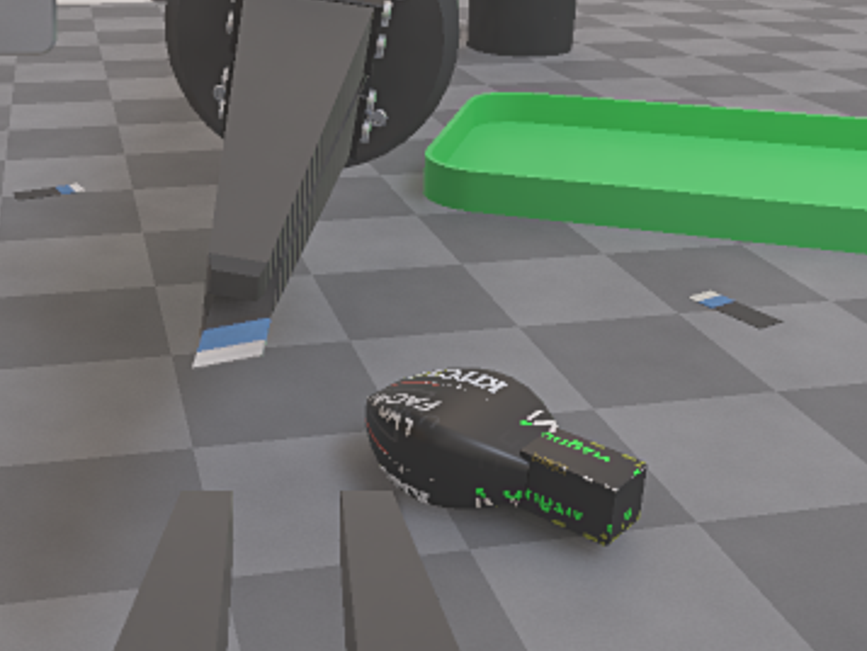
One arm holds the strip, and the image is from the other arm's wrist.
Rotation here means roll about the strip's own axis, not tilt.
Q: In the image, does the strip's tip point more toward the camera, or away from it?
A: toward
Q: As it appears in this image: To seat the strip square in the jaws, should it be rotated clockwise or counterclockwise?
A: clockwise
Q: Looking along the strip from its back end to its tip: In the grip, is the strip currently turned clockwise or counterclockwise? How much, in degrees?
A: clockwise, 24°
